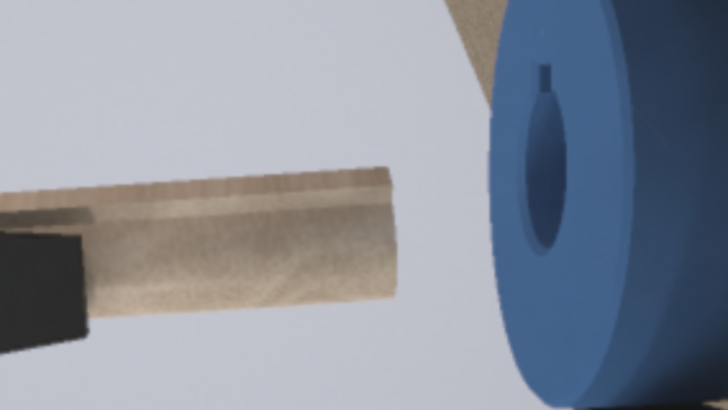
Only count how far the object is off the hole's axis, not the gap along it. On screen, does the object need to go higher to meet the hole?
Yes
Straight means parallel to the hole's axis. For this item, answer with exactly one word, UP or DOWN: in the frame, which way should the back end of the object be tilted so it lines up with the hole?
UP
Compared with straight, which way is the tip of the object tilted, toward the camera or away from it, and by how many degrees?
Toward the camera, 2°
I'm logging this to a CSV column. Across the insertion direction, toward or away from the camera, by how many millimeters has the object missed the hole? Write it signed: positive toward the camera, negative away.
-30.4
